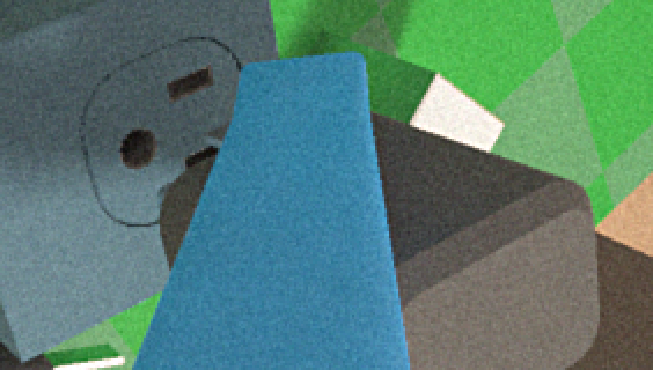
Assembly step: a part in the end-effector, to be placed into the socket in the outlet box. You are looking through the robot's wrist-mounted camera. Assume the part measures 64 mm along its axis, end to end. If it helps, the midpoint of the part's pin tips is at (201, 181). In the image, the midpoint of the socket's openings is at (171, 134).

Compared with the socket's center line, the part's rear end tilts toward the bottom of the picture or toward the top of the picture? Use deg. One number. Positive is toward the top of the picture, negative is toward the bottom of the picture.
2.3

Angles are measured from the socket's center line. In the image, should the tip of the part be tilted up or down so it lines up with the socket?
up

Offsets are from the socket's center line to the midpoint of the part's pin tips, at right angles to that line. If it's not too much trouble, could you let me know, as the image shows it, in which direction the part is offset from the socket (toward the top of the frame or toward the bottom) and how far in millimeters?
Toward the bottom of the frame, 3.9 mm

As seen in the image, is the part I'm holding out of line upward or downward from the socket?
downward

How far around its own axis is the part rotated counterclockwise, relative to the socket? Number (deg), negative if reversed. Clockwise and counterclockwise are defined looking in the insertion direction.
-0.7

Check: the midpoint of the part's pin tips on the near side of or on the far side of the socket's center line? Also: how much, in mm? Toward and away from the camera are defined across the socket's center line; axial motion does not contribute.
far side, 2.3 mm

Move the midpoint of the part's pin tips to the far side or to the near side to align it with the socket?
near side

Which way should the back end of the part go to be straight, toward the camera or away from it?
Away from the camera, by 2.3°.
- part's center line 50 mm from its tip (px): (421, 290)
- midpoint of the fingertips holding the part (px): (320, 210)
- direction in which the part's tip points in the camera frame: [-0.57, -0.35, 0.75]
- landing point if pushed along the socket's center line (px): (169, 162)
